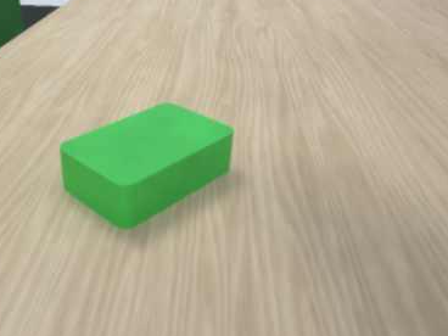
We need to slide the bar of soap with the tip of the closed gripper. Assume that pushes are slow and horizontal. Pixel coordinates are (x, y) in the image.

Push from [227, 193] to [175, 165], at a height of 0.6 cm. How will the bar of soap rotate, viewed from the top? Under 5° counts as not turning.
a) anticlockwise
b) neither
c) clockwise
a
